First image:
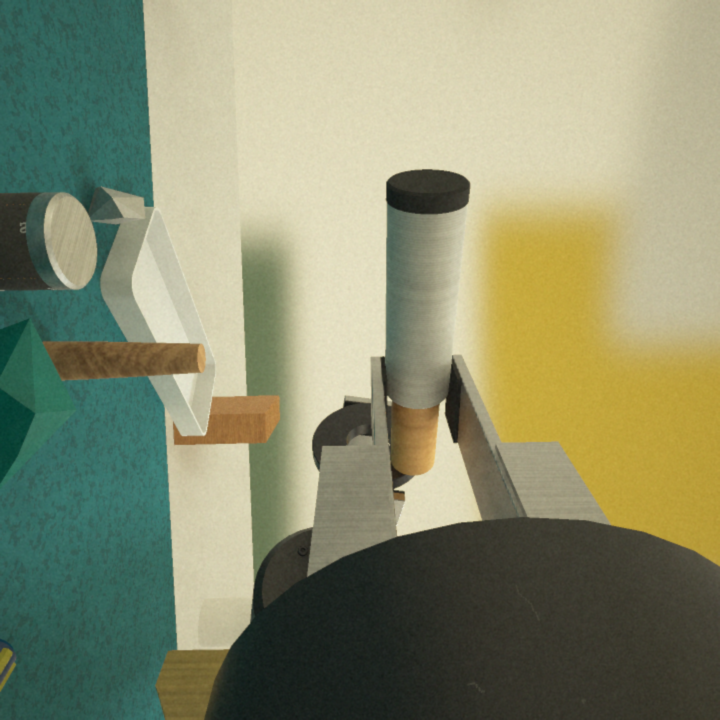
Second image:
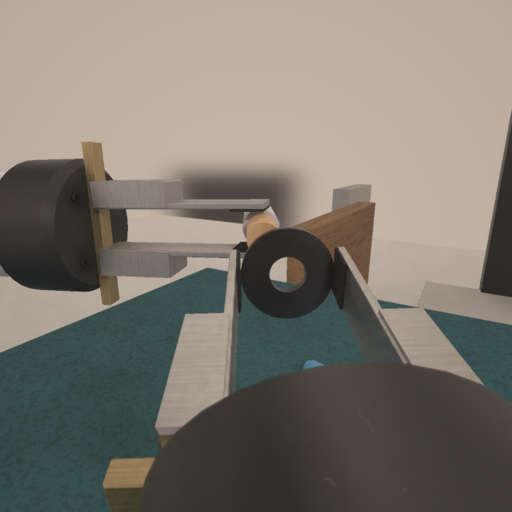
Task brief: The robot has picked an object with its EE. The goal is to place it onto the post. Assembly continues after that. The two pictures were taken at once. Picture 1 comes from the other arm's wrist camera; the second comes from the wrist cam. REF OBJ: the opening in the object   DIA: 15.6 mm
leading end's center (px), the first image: [368, 439]
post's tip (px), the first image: [412, 458]
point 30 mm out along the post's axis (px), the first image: [409, 515]
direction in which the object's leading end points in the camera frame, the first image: [-0.02, -0.81, -0.59]
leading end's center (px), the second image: [286, 271]
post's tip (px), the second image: [263, 239]
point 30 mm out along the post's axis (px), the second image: [266, 256]
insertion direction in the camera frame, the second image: [-0.02, -0.24, 0.97]
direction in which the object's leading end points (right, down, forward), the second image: [-0.02, -0.24, 0.97]
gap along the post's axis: 0.5 mm
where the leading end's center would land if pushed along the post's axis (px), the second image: [286, 271]
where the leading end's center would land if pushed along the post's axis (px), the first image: [368, 438]

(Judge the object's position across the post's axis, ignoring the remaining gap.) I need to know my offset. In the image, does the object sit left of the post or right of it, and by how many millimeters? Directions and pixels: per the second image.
Right of it, 10.2 mm

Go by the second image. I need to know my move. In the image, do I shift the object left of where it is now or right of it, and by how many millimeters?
Left of it, 10.2 mm

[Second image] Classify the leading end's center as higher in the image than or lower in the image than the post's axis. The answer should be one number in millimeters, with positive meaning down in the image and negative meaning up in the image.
14.4

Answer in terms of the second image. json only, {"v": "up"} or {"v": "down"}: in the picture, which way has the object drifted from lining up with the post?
{"v": "down"}

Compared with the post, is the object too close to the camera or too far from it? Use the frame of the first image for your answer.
Too far

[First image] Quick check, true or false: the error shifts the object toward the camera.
False
